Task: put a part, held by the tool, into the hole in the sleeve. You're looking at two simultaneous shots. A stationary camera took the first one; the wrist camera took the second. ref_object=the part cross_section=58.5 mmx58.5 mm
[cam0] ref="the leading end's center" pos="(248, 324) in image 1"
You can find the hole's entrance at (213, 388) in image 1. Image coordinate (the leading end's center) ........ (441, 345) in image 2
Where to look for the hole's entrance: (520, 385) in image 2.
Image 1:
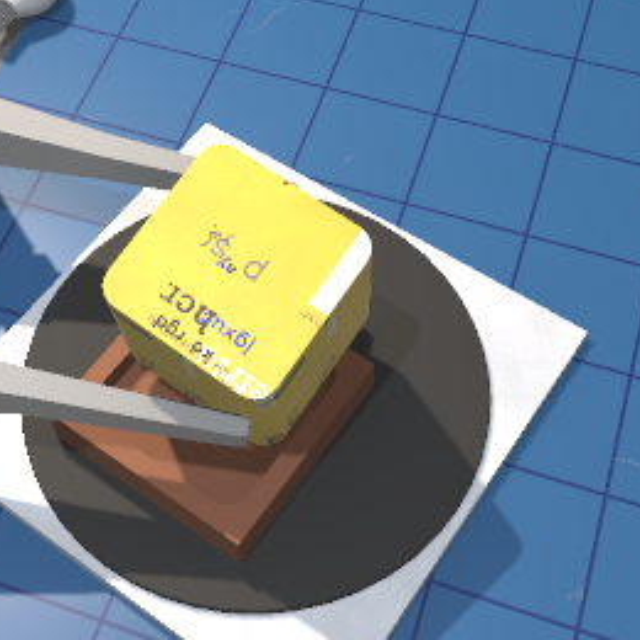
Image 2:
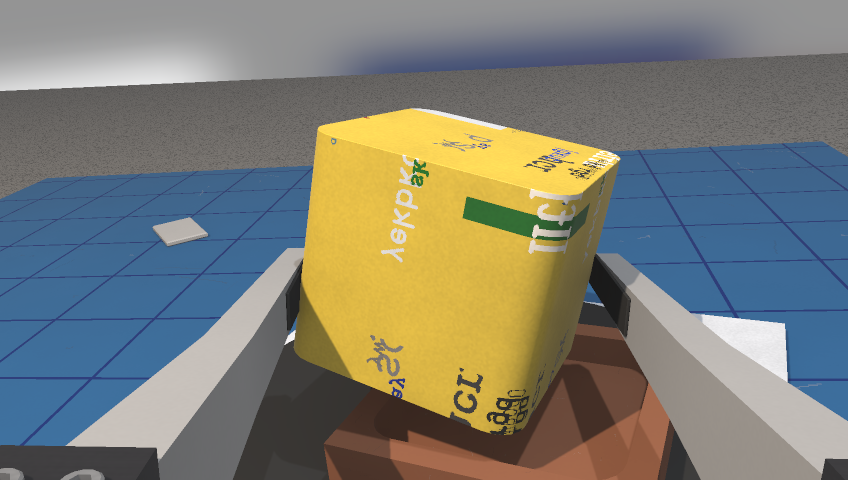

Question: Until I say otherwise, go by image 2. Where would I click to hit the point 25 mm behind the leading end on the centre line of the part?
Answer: (458, 255)
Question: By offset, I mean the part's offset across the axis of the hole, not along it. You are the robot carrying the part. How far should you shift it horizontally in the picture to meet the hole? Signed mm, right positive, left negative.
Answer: +19 mm
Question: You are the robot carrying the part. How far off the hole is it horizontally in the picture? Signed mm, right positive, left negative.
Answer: -19 mm
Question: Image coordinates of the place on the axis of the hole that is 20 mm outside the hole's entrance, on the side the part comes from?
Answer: (517, 314)
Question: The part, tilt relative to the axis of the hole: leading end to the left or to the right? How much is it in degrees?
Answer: 14 degrees left
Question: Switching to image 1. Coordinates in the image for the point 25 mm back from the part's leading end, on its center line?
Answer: (243, 298)
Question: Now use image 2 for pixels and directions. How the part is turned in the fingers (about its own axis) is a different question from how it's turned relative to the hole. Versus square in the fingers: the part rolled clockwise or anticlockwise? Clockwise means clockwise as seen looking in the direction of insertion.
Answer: Clockwise
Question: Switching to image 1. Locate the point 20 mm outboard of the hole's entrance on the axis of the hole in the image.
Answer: (210, 355)
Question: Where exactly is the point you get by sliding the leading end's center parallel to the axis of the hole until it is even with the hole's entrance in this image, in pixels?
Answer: (249, 340)
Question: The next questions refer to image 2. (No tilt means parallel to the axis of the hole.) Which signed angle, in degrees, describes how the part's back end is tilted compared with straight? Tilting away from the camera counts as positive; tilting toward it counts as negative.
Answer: +2°
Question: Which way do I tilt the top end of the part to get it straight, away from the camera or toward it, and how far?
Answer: Toward the camera, 2 degrees
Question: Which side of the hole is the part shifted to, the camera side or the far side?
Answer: The far side, 7 mm.
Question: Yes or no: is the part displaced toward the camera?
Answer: No
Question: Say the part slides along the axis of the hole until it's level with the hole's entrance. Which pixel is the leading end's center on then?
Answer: (444, 375)
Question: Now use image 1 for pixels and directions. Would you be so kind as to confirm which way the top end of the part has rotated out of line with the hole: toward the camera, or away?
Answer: Toward
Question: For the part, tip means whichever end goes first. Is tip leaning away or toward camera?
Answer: away
